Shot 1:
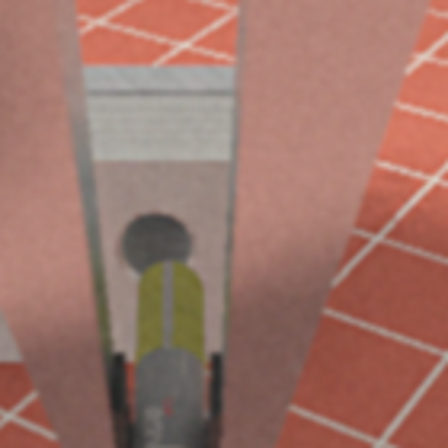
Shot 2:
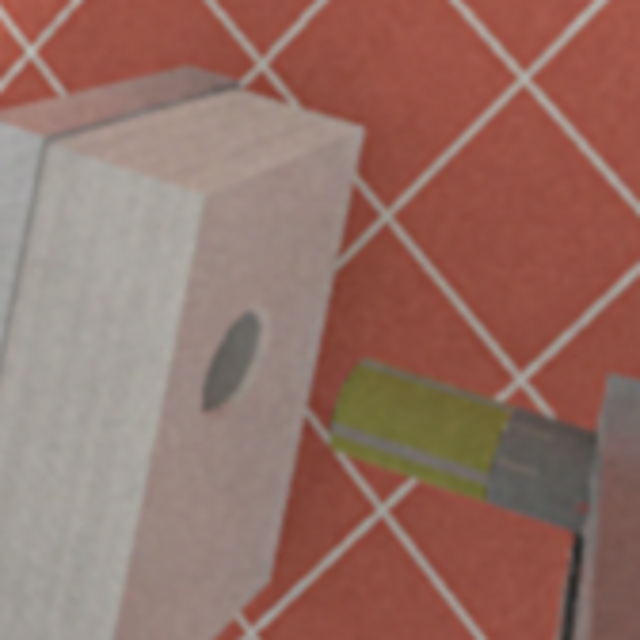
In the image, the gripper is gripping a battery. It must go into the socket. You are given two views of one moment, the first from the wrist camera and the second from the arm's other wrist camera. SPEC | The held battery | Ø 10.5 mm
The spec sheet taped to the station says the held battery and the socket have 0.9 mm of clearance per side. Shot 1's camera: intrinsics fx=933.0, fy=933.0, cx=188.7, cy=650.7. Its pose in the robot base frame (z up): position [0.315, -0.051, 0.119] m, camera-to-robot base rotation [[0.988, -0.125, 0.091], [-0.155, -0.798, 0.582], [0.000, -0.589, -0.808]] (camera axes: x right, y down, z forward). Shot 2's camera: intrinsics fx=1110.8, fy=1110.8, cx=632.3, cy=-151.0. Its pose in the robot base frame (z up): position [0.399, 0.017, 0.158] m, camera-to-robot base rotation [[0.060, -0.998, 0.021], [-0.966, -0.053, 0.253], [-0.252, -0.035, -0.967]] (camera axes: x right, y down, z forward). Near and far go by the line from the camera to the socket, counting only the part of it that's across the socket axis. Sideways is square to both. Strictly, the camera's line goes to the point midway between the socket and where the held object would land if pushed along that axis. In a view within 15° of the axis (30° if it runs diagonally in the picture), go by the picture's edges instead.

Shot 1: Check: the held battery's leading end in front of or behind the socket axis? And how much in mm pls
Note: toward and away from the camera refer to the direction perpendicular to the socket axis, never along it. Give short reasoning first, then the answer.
Shot 1: tip at (170, 289), socket at (156, 250)
Shot 2: tip at (348, 402), socket at (237, 362)
Let g be the gap along the axis, d the offset away from shot 1's camera, and s the offset to the right in shot 1
s ≈ 2.5 mm
In shot 1 it looks 5.5 mm out along the axis: 0.51 g + 0.86 d - 0.01 s = 5.5
In shot 2 it looks 14.1 mm out along the axis: 0.9 g + 0.37 d - 0.2 s = 14.1
Solving: g = 18.0 mm, d = -4.2 mm
Answer: in front, 4.2 mm
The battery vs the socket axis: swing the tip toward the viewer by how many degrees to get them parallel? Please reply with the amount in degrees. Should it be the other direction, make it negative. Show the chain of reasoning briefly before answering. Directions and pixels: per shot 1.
Tip at (170, 289)
30 mm back along its center line: (169, 424)
If it were straight, that would be at (168, 414)
The difference has a component of 9.9 px away from the viewer
At about 5.67 px/mm, that's 9.9 / 5.67 = 1.7 mm
Its rear end leans asin(1.7 / 30) = 3° that way, so its tip points toward the viewer
Answer: -3
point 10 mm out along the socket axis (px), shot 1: (155, 283)
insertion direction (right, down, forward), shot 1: [0.00, -0.81, 0.59]
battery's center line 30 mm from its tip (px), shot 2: (583, 480)
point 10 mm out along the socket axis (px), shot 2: (305, 388)
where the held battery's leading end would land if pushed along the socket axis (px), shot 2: (222, 355)
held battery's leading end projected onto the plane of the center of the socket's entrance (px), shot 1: (172, 227)
